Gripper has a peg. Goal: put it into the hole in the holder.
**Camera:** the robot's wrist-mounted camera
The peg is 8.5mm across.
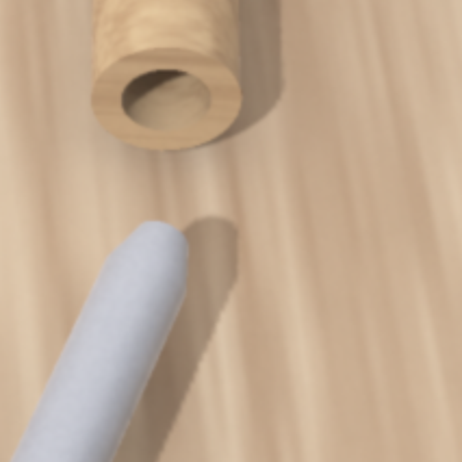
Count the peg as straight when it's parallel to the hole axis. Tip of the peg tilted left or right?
Right
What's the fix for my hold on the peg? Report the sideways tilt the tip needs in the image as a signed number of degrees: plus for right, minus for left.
-20.5°
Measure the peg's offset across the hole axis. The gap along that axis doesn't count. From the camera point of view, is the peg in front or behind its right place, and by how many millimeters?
In front, 2.1 mm
